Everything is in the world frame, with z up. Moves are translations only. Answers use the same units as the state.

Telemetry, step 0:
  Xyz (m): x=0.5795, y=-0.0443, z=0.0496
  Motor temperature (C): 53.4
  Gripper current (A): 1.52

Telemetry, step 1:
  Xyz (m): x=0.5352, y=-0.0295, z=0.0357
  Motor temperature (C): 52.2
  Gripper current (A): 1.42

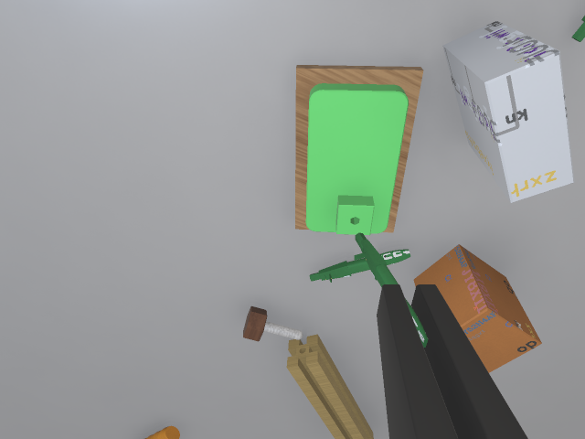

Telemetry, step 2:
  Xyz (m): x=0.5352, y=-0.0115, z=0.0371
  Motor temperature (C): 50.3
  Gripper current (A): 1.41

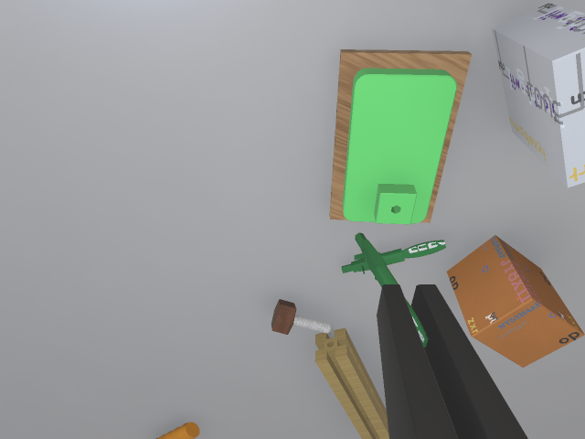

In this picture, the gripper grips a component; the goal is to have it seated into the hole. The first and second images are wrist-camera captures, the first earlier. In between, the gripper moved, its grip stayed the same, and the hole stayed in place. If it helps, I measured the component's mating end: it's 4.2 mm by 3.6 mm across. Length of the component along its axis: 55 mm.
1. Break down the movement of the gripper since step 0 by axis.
x=-0.0443, y=0.0328, z=-0.0125

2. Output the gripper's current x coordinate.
0.5352 m
